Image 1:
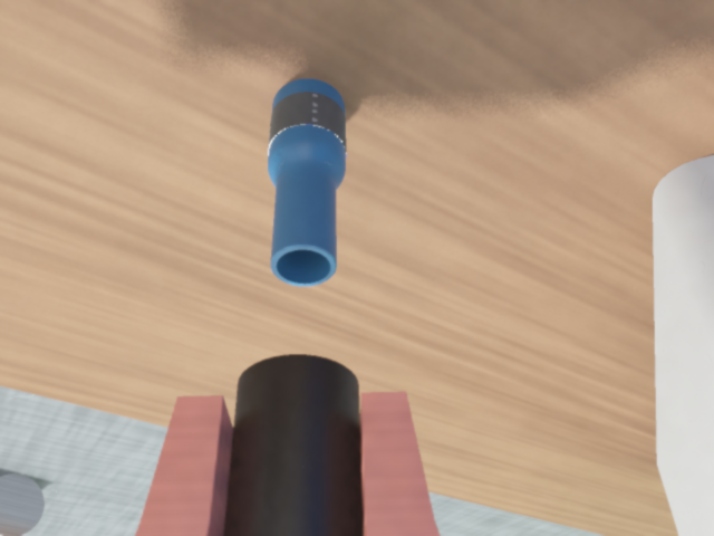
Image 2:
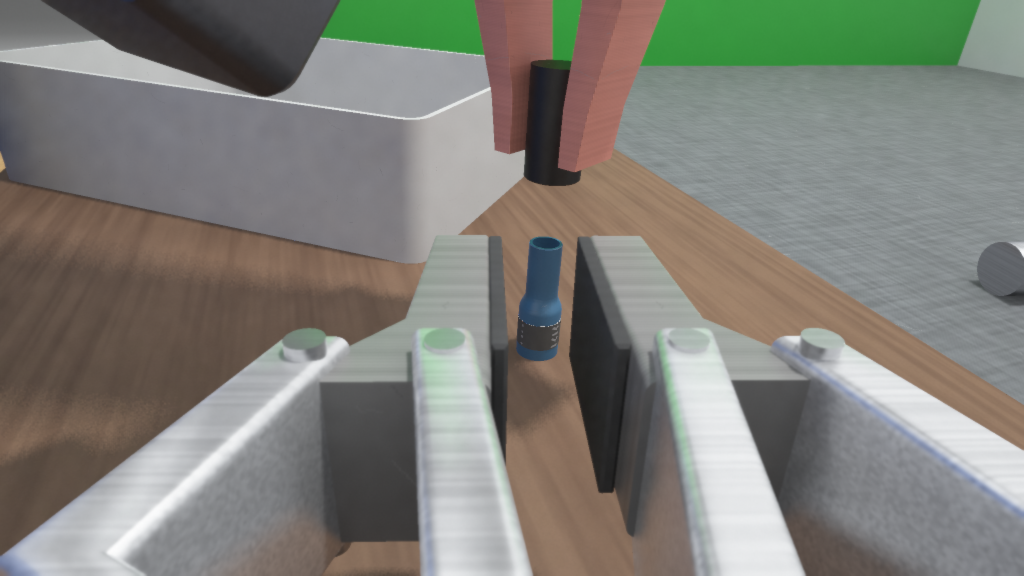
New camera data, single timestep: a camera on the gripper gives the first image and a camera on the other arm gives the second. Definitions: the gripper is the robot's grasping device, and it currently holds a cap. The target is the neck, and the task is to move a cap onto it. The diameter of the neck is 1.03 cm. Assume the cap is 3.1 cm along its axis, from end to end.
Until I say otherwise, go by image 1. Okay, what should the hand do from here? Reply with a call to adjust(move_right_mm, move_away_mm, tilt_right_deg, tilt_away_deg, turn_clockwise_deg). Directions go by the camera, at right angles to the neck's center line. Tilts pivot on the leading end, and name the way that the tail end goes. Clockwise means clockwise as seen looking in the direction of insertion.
adjust(0.1, 0.2, 0, 0, 0)
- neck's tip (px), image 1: (303, 267)
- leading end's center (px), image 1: (298, 384)
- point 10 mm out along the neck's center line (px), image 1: (301, 320)
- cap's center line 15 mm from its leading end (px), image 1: (295, 493)
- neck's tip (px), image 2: (546, 242)
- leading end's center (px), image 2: (551, 177)
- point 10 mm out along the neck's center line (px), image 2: (548, 211)
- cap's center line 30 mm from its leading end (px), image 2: (561, 68)
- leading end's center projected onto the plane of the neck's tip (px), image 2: (546, 243)
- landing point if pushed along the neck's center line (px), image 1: (302, 266)
